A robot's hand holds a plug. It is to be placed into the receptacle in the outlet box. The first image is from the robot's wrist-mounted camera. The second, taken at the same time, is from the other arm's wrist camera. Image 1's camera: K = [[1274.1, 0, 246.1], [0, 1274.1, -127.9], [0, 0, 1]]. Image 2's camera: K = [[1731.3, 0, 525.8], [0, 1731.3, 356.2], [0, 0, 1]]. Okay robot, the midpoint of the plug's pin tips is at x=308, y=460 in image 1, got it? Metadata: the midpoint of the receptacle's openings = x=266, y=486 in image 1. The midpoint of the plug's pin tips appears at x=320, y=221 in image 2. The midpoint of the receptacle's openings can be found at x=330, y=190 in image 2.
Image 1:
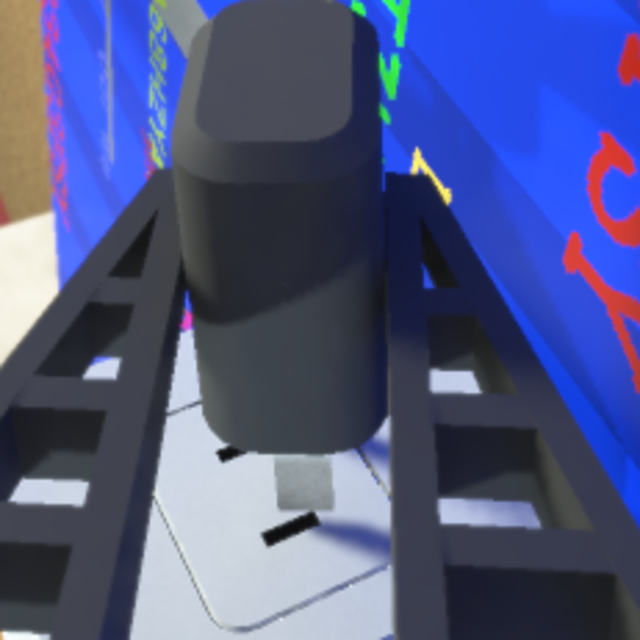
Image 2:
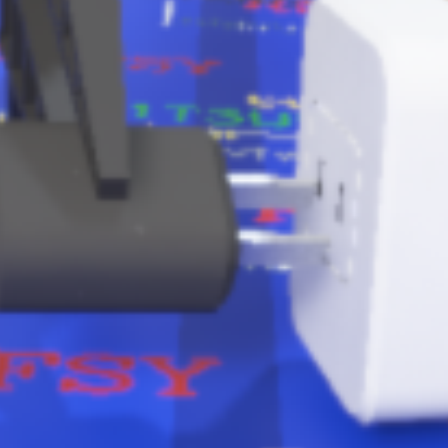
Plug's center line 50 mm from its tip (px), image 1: x=281, y=111
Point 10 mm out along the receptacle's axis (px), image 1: x=263, y=423
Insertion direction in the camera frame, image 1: [0.04, 0.91, 0.40]
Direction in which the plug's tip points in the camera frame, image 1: [0.07, 0.91, 0.42]
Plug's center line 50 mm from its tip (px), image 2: x=14, y=215
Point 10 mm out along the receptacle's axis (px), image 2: x=271, y=191
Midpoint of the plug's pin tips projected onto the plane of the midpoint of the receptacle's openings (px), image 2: x=327, y=221
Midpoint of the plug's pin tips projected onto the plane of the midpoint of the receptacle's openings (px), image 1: x=308, y=469
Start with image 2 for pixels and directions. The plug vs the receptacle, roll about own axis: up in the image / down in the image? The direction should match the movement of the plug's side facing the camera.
Down
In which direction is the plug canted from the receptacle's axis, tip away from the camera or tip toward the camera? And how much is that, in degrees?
Away, 1 degree
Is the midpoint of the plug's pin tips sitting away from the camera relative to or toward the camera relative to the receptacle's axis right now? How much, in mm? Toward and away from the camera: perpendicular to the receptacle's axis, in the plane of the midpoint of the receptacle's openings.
Away, 2 mm
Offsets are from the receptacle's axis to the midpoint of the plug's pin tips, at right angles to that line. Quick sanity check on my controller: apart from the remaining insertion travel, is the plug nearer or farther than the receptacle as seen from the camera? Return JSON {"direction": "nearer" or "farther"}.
{"direction": "farther"}
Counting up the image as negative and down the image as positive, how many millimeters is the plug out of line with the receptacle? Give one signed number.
+5 mm
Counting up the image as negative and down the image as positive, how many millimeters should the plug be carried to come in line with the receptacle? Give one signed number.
-5 mm
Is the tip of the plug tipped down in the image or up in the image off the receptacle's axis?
Down
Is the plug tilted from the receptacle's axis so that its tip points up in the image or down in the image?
Down
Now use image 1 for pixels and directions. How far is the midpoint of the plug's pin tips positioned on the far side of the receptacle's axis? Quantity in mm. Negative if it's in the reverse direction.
2
